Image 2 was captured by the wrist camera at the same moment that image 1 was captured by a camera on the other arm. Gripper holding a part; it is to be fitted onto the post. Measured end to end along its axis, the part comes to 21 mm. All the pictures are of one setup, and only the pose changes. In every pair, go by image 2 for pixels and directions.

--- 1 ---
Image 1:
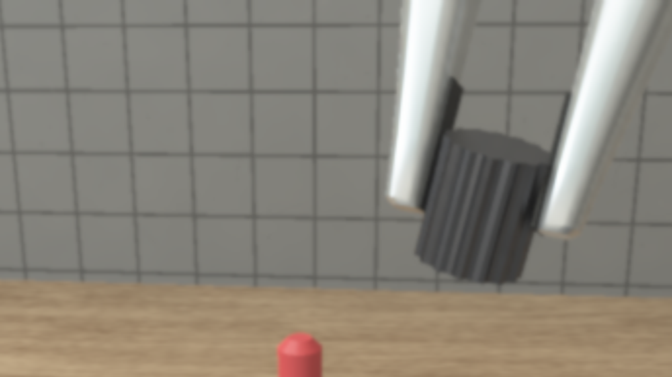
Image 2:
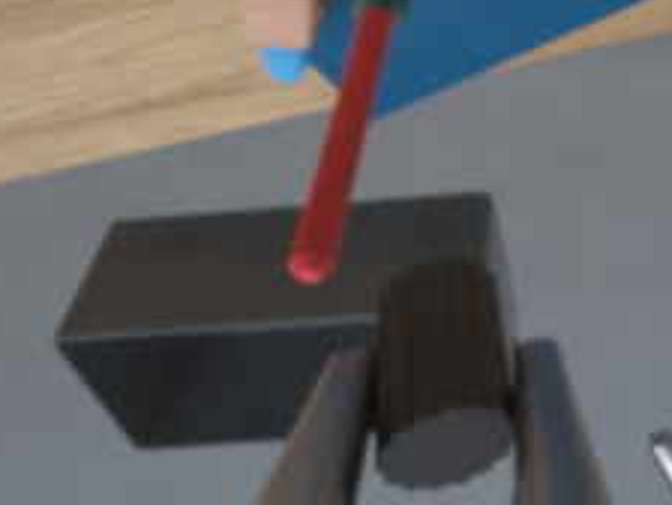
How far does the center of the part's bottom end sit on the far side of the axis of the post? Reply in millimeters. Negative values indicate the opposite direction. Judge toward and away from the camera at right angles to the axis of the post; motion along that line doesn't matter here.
-20.6
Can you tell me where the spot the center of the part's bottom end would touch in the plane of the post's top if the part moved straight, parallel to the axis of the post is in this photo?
(446, 223)

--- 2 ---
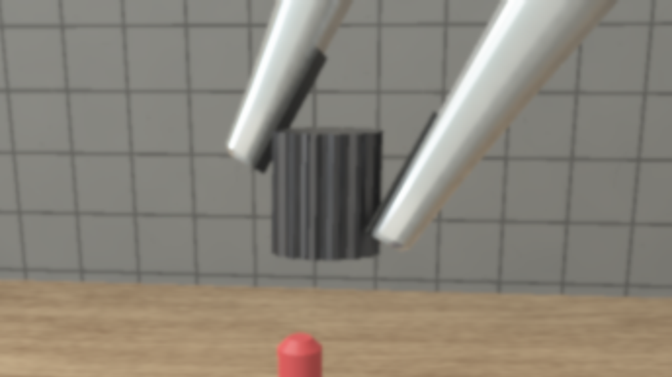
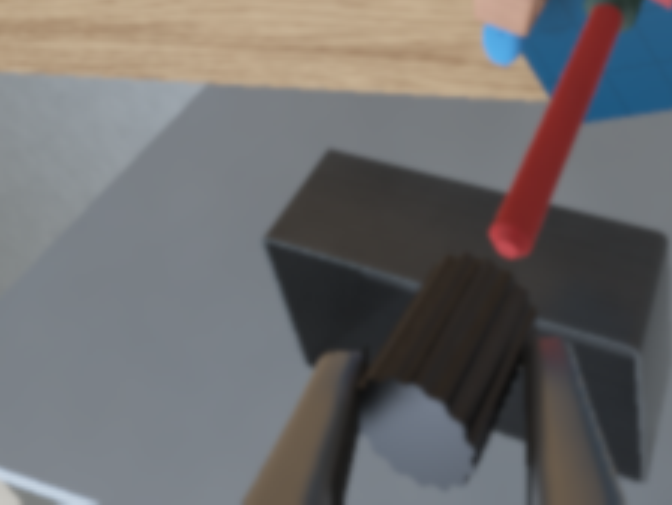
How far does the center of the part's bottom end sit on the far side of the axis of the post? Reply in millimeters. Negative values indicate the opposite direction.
-7.5
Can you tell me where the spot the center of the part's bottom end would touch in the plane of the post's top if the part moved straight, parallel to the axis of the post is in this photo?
(516, 226)

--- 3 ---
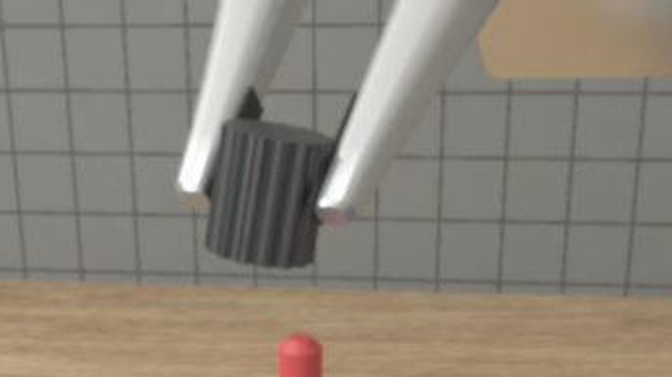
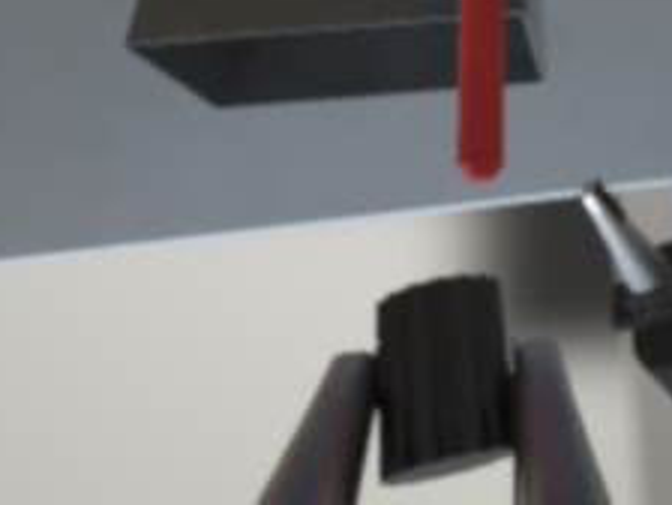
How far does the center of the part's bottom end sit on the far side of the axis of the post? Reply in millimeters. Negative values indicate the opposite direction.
3.6
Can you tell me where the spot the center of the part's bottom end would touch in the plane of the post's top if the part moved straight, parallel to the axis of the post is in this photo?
(442, 185)
